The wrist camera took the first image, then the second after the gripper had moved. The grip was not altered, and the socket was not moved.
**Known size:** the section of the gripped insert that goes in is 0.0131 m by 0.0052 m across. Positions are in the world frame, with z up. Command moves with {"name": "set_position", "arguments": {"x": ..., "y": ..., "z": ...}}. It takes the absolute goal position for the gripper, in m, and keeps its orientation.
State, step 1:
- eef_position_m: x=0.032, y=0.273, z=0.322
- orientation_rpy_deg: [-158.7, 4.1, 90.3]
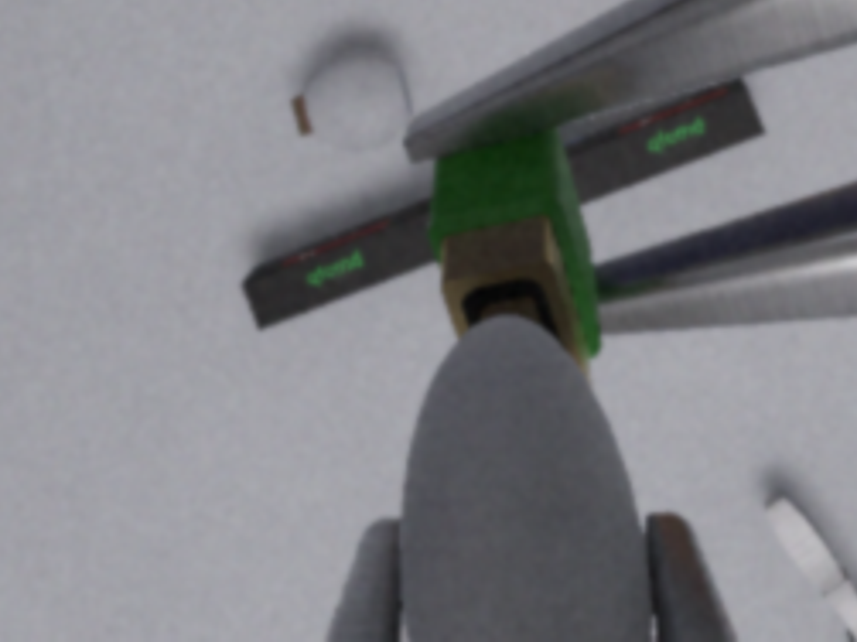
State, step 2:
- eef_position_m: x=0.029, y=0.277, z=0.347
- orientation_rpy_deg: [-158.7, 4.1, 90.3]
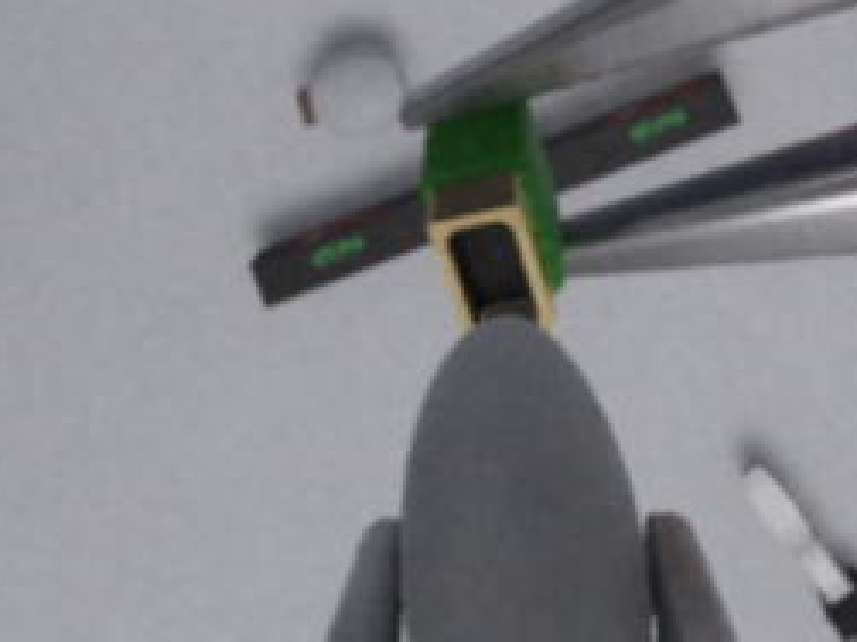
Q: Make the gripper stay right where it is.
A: {"name": "set_position", "arguments": {"x": 0.029, "y": 0.277, "z": 0.347}}
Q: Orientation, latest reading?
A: [-158.7, 4.1, 90.3]
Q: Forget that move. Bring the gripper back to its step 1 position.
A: {"name": "set_position", "arguments": {"x": 0.032, "y": 0.273, "z": 0.322}}
